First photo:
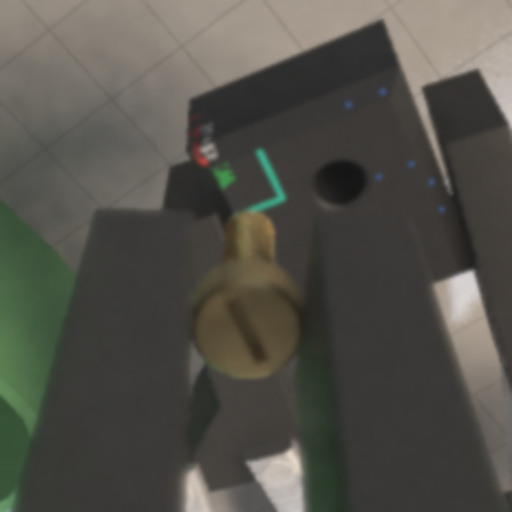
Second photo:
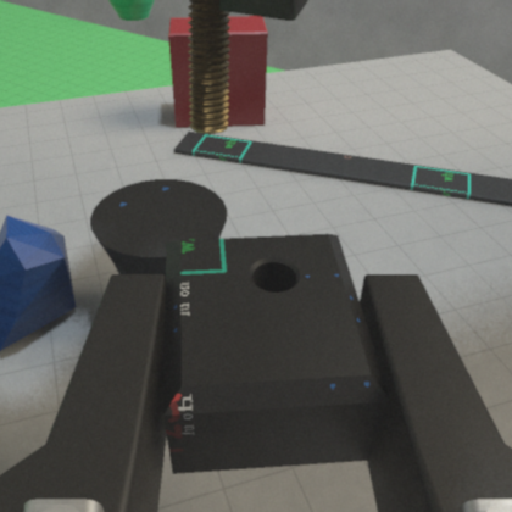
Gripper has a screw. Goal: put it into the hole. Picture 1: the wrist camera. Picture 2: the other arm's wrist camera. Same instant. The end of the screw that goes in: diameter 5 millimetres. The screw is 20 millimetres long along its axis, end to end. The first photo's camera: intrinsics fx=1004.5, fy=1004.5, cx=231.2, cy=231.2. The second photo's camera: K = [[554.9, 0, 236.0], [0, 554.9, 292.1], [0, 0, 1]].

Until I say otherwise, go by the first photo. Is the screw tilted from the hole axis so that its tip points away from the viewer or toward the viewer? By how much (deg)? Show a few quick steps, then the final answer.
If it were straight, the screw would be seen about 33° from end-on
It's seen about 24° from end-on
Its back end leans 33 - 24 = 9° toward the viewer, so its tip points away from the viewer
So: away, 9 degrees
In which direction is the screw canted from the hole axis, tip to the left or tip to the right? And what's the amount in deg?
right, 1 degree
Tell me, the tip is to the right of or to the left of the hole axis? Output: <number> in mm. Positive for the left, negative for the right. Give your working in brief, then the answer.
Tip at (249, 232), hole at (340, 185)
Gap along the axis ≈ 17.7 mm
Pushed straight in, it lands at (245, 149)
Its miss has a component of 89.6 px to the left
Scale that way ≈ 8.55 px/mm
Offset = 89.6 / 8.55 = 10.5 mm
So: 10.5
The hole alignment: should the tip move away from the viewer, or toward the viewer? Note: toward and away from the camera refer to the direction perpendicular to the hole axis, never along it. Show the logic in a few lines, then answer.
The first photo: tip at (249, 232), hole at (340, 185)
The second photo: tip at (208, 127), hole at (274, 274)
Let g be the gap along the axis, d the offset away from the first photo's camera, and s the offset to the right in the first photo
s ≈ -10.5 mm
In the first photo it looks 2.9 mm out along the axis: 0.52 g + 0.85 d + 0.07 s = 2.9
In the second photo it looks 18.0 mm out along the axis: 0.73 g - 0.68 d - 0.07 s = 18.0
Solving: g = 17.6 mm, d = -6.5 mm
So: away
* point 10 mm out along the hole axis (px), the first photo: (349, 231)
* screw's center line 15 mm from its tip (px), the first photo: (247, 301)
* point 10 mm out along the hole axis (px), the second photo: (278, 216)
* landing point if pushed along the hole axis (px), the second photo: (212, 235)
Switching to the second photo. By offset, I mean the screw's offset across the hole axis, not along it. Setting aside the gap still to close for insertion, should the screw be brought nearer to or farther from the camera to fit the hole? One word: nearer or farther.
nearer
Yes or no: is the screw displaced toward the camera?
No
